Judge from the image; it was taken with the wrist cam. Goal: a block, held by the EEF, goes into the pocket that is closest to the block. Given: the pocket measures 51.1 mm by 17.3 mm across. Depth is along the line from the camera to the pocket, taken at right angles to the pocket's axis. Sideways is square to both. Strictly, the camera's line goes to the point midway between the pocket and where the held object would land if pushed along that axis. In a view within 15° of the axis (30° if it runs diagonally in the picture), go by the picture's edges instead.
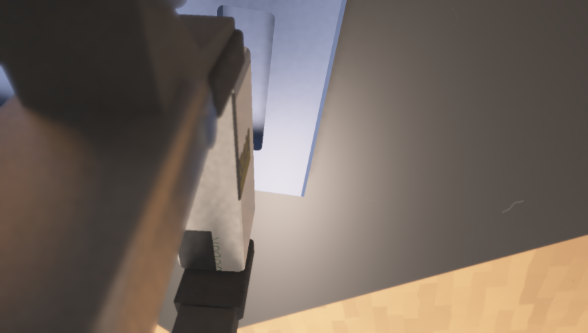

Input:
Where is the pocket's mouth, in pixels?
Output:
(242, 87)
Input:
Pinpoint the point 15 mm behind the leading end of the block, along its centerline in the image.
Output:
(209, 173)
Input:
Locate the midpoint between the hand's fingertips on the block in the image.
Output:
(215, 166)
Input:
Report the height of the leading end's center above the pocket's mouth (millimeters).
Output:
31
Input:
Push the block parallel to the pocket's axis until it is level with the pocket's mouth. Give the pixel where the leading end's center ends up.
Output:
(242, 87)
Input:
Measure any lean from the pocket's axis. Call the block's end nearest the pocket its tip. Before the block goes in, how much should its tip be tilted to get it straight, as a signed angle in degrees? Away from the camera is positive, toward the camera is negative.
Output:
-4°
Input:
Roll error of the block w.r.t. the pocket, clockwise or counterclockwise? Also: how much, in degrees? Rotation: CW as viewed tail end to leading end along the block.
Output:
6 degrees counterclockwise
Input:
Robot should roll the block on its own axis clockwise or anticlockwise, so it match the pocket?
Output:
clockwise
